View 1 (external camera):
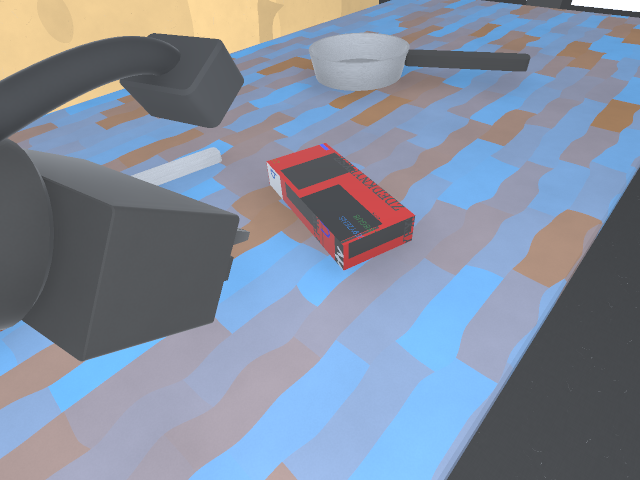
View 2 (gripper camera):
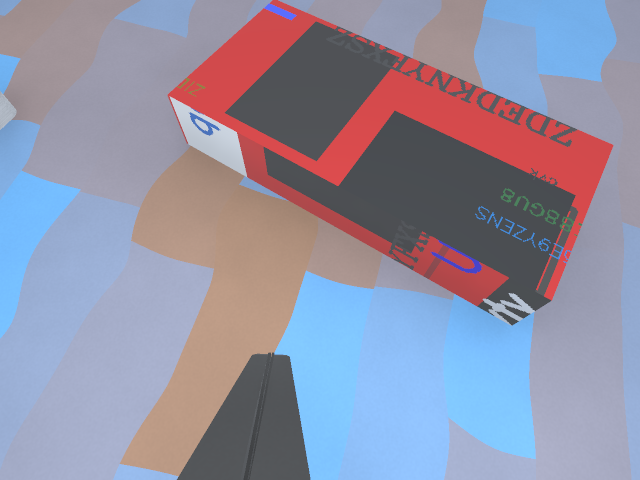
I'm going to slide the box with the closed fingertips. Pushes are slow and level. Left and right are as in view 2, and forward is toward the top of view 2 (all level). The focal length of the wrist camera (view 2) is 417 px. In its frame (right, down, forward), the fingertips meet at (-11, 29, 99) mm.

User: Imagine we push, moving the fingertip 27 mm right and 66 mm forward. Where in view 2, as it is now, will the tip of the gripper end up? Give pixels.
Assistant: (369, 143)

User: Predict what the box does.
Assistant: It slides along with almost no turn.

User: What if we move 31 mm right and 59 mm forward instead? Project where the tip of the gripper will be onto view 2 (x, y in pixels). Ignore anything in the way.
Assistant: (384, 162)
